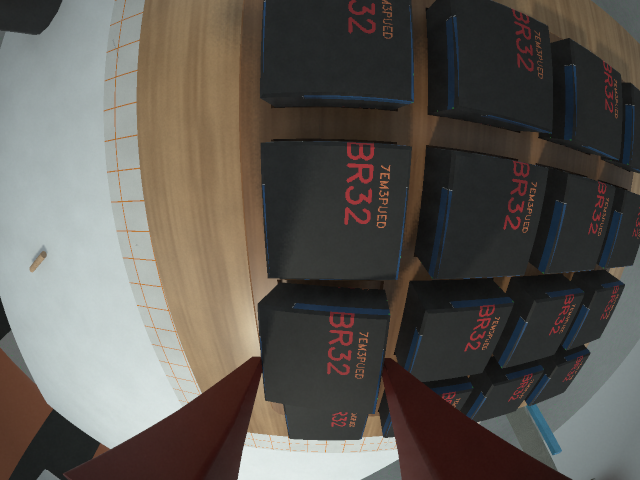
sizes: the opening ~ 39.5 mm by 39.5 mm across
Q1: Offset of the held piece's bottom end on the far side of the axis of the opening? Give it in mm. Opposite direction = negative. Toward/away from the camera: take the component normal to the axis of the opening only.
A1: -1

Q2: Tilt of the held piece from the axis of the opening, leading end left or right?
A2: Right

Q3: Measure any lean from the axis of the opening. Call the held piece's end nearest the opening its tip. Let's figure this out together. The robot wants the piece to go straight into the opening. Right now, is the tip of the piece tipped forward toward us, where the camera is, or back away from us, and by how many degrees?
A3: Back away from us, 13 degrees.
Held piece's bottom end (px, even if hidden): (329, 332)
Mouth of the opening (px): (329, 322)
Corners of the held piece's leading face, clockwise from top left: (282, 284), (381, 291), (372, 373), (284, 364)
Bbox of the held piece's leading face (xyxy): [282, 284, 381, 373]
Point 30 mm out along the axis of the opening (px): (330, 381)
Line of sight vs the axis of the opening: 39°
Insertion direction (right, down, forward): [0.02, -0.37, 0.93]
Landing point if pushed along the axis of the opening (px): (329, 321)
